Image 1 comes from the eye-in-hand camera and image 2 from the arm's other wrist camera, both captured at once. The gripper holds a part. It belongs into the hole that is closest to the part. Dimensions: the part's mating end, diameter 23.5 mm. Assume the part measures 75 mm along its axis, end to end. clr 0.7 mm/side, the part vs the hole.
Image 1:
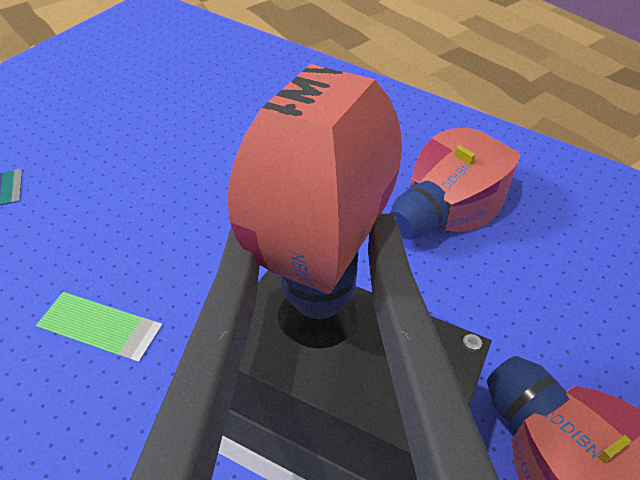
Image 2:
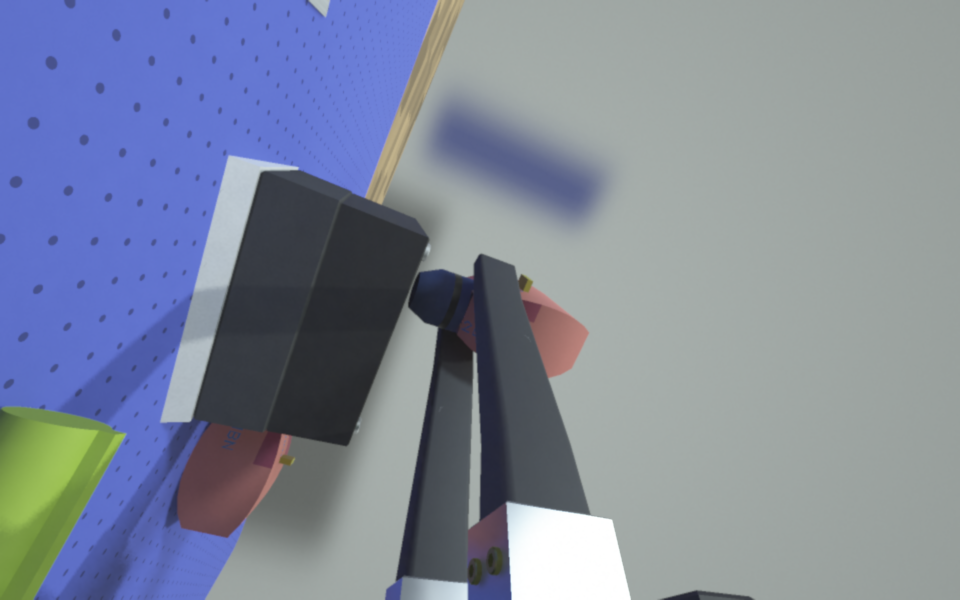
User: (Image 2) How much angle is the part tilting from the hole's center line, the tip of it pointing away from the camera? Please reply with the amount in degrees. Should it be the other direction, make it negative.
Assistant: 2
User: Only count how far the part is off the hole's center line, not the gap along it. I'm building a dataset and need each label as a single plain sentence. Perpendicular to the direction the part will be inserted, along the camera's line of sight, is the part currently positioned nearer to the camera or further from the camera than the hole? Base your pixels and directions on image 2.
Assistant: It is positioned further from the camera.
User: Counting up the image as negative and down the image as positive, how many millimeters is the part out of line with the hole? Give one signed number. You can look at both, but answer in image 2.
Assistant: -1 mm
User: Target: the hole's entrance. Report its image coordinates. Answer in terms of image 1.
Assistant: (317, 316)
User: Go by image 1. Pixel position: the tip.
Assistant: (318, 300)
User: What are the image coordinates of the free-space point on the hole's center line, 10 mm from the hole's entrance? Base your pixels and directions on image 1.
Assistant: (319, 296)
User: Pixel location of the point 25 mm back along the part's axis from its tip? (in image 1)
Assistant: (319, 245)
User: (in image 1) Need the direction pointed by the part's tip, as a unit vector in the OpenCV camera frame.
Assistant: [0.00, 0.72, 0.69]
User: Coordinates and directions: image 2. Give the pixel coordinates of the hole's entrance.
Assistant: (397, 286)
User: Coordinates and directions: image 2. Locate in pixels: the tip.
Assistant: (413, 289)
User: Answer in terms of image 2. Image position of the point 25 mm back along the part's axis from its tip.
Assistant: (470, 307)
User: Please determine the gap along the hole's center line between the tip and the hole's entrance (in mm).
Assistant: 7
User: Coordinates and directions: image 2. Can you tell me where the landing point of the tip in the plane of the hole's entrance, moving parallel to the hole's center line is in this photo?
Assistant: (398, 284)
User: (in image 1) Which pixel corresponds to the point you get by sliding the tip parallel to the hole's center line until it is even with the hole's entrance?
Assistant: (317, 313)
